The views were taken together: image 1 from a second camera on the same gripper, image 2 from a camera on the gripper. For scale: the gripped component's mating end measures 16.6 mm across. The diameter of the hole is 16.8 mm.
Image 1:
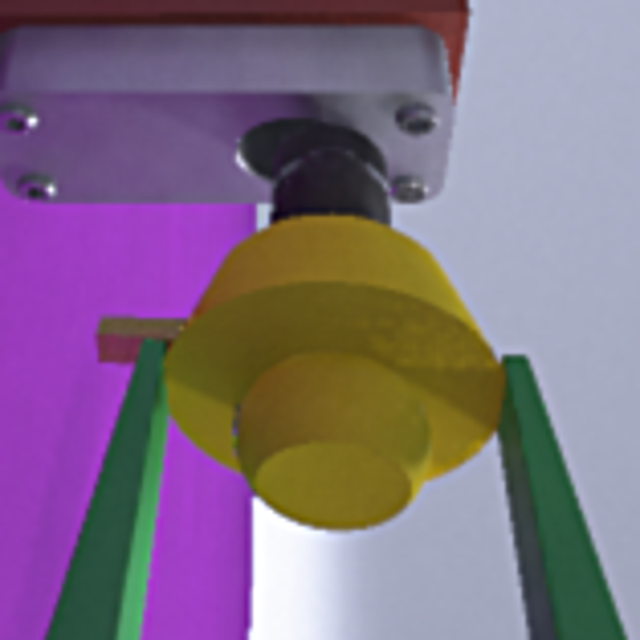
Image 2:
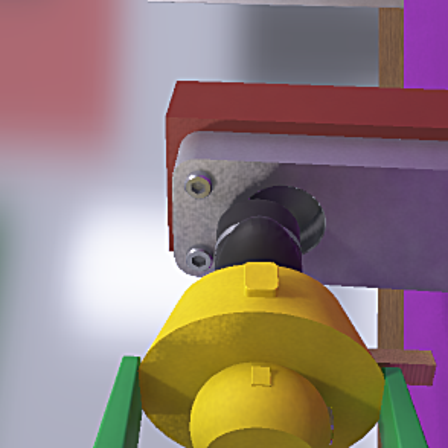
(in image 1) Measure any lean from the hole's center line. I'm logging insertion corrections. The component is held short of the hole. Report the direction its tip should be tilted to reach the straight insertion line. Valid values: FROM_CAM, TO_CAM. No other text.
TO_CAM
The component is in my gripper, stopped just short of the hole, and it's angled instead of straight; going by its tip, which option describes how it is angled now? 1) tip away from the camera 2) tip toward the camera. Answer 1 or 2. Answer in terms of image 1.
1
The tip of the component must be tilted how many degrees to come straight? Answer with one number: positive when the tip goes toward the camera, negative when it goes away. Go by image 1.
+11°
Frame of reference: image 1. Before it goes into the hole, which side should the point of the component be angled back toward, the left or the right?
It should be angled back toward the left.
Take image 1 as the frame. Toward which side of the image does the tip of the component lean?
Right
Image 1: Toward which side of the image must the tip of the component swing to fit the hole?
Left
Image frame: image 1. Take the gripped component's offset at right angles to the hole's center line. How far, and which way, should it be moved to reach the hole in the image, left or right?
5.1 mm left
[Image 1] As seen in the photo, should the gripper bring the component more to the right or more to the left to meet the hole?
It should bring it more to the left.
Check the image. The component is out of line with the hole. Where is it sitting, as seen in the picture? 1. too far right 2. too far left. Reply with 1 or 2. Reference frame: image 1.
1
